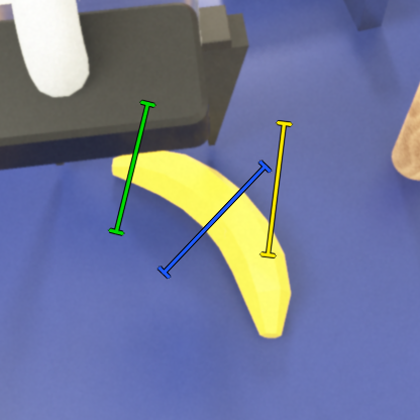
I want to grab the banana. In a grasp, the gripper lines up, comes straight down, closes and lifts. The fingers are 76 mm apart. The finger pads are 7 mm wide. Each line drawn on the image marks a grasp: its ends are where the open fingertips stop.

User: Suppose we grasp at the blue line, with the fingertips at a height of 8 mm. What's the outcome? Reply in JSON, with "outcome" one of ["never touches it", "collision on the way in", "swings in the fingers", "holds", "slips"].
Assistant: {"outcome": "holds"}
